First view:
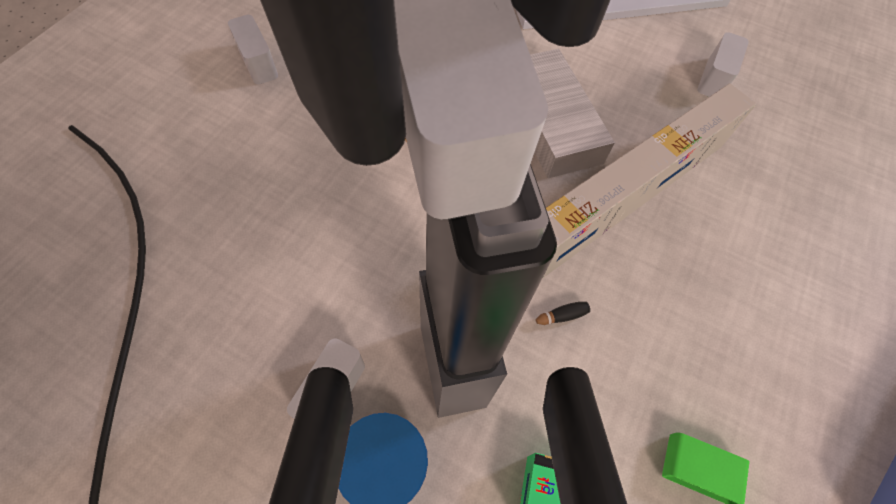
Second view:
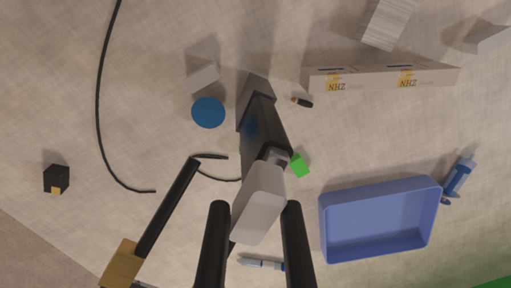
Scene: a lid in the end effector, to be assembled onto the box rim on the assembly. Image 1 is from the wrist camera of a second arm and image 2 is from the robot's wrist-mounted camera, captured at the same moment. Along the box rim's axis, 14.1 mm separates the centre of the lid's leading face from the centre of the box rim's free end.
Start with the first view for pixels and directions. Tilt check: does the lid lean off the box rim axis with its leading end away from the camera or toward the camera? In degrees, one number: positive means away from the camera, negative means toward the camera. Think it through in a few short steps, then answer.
If it were straight, the lid would be seen about 42° from end-on
It's seen about 36° from end-on
Its back end leans 42 - 36 = 6° toward the camera, so its leading end points away from the camera
Answer: +6

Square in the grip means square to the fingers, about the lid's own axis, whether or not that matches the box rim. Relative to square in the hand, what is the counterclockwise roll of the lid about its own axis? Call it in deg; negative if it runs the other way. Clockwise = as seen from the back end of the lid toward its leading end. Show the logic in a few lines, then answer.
Across its leading end, its midline runs from [402, 123] to [494, 106]
Square in the fingers, that would run from [409, 138] to [486, 93]
So it's rolled about 22° clockwise
Answer: -22

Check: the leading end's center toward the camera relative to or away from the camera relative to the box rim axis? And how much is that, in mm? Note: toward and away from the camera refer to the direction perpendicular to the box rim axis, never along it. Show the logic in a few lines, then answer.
The first view: leading end at [448, 115], box rim at [493, 155]
The second view: leading end at [256, 188], box rim at [268, 179]
Let g be the gap along the axis, d the offset away from the first view's camera, and s the offset to the right in the first view
s ≈ -9.8 mm
In the first view it looks 5.9 mm out along the axis: 0.62 g + 0.78 d + 0.06 s = 5.9
In the second view it looks 3.9 mm out along the axis: 0.62 g - 0.47 d + 0.63 s = 3.9
Solving: g = 14.1 mm, d = -2.9 mm
Answer: toward, 2.9 mm

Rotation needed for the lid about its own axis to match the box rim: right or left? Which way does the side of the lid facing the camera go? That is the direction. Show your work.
Across its leading end, its midline runs from [402, 123] to [494, 106]
Matched to the box rim, that would run from [402, 122] to [494, 108]
So it's rolled about 2° right
Answer: left

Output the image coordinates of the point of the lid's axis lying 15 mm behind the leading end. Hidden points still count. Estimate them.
[451, 58]

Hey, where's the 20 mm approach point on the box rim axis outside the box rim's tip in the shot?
[506, 86]

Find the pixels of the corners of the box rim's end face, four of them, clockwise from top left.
[442, 94], [503, 86], [551, 226], [481, 238]

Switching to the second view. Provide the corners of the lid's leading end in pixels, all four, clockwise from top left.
[255, 157], [285, 167], [256, 214], [230, 206]

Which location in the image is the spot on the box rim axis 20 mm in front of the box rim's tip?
[272, 200]

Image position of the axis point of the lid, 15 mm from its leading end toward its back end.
[256, 208]

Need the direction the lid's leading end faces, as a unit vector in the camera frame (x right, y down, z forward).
[0.00, -0.56, 0.83]

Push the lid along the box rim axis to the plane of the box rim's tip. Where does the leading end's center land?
[254, 174]

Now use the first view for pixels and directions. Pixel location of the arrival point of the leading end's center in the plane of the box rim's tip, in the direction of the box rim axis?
[446, 161]

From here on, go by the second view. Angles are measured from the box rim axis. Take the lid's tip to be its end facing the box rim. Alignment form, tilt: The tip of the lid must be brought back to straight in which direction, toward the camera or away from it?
The tip must be brought back 4° away from the camera.
